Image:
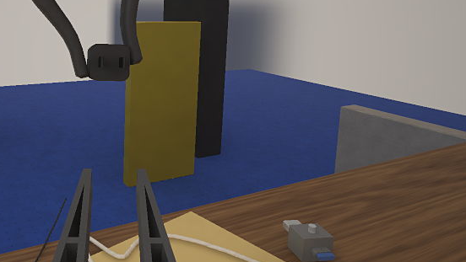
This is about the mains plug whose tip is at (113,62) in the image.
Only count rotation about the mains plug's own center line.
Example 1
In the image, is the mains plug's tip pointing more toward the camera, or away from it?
Toward
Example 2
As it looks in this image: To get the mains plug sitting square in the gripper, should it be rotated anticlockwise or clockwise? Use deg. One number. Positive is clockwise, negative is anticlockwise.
-16.1
